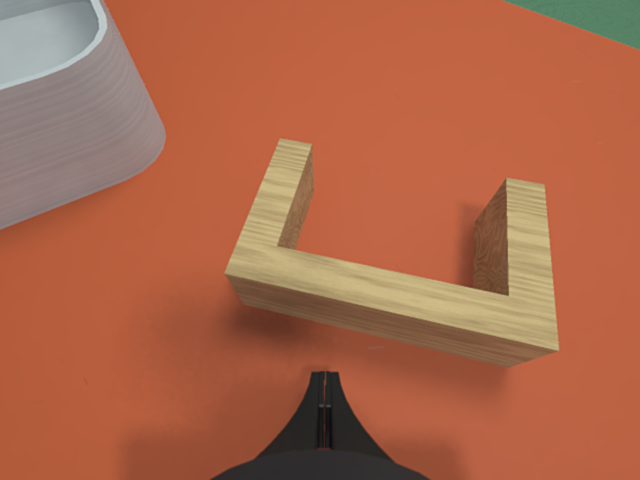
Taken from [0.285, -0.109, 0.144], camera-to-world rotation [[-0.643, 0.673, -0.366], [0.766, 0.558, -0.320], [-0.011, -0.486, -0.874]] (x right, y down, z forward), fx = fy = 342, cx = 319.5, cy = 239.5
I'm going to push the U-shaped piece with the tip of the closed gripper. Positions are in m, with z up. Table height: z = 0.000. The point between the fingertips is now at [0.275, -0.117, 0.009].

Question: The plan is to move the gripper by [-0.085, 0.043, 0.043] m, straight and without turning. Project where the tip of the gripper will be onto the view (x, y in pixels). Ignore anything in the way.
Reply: [613, 240]

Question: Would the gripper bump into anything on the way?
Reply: Yes

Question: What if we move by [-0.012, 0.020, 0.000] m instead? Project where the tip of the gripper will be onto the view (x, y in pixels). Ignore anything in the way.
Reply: [388, 399]

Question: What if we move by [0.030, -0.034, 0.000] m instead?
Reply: [201, 392]

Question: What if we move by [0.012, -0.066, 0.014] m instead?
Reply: [169, 289]
